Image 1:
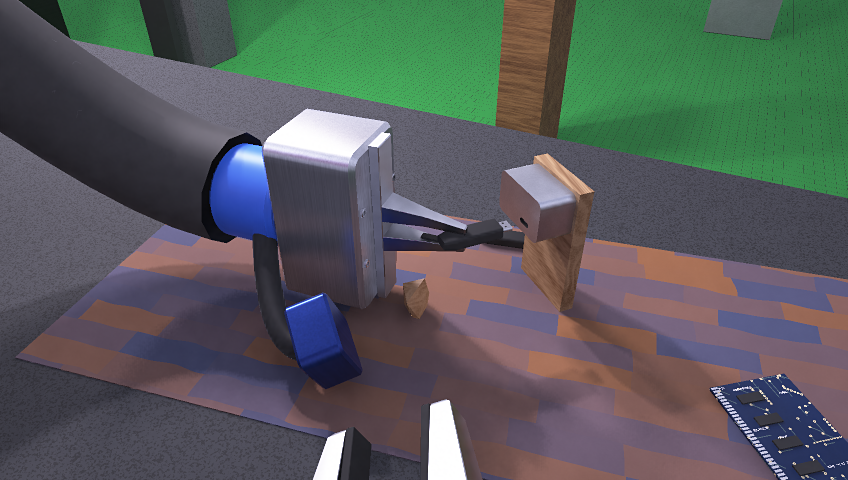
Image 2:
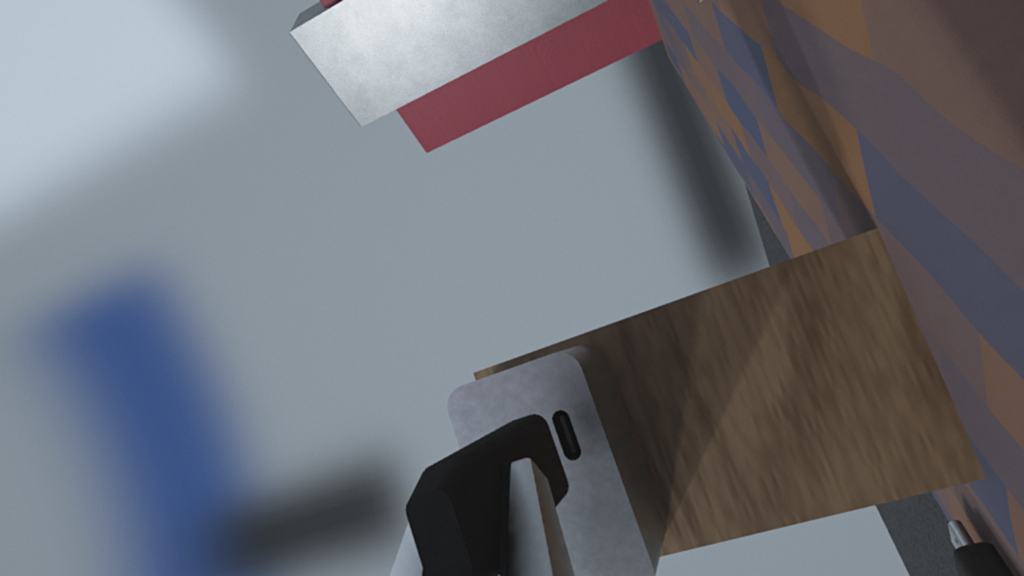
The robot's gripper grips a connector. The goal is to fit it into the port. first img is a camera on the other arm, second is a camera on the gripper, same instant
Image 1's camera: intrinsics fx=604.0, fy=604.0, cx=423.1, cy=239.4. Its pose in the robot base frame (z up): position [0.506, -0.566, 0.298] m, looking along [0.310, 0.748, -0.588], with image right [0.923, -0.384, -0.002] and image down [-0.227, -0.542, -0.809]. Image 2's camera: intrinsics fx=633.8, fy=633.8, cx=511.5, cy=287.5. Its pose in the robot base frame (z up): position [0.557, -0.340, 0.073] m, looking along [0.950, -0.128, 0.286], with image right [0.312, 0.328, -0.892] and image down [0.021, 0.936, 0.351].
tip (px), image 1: [509, 225]
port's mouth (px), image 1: [524, 222]
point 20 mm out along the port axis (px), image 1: [492, 230]
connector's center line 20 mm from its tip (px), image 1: [477, 233]
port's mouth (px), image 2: [566, 435]
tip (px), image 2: [549, 448]
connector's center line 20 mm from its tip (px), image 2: [509, 481]
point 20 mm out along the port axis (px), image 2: [534, 462]
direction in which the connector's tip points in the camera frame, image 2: [0.31, 0.03, 0.95]
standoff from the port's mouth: 9.6 mm
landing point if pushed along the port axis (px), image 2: [563, 436]
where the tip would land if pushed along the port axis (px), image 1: [524, 221]
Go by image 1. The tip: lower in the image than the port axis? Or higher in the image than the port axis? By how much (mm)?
0.6 mm higher
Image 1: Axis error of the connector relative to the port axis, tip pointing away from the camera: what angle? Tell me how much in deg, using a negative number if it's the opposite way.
0
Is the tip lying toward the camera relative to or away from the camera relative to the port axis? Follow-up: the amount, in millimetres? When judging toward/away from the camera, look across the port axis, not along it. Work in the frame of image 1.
0.4 mm toward
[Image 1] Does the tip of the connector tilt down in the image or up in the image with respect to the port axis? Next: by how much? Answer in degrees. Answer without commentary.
0°
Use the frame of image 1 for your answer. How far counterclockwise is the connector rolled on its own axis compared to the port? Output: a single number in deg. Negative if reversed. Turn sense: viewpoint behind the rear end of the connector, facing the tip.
0
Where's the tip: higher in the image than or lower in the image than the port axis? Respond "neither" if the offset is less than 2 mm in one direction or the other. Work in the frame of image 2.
neither
